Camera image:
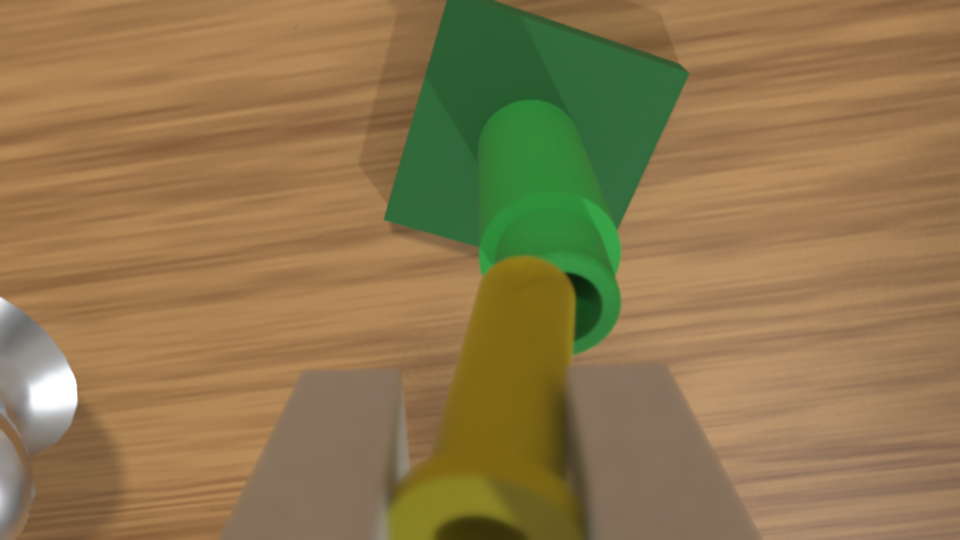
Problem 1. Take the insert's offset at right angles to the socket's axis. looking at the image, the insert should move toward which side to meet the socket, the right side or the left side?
the right side
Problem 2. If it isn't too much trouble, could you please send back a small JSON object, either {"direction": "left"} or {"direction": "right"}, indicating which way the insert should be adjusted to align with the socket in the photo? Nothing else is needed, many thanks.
{"direction": "right"}
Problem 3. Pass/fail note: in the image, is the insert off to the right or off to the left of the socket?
Off to the left
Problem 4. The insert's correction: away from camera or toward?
Away from the camera.
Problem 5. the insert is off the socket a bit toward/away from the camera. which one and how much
toward, 8 mm
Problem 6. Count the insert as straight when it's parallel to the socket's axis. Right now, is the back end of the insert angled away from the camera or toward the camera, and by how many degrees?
Toward the camera, 1.7 degrees
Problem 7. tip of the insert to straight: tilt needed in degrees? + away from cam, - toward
-1.7°
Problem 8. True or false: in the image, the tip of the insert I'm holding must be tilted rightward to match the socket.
False
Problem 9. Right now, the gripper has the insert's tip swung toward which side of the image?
Right
